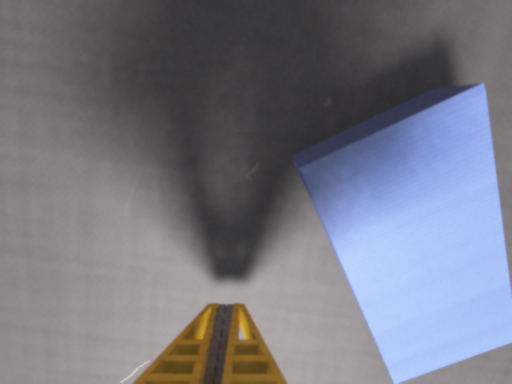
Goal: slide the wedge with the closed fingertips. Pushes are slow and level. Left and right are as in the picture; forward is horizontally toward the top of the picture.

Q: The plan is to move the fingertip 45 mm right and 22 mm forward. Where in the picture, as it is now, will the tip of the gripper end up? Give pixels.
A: (372, 248)

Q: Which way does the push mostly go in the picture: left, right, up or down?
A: right

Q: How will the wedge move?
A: It slides along with almost no turn.
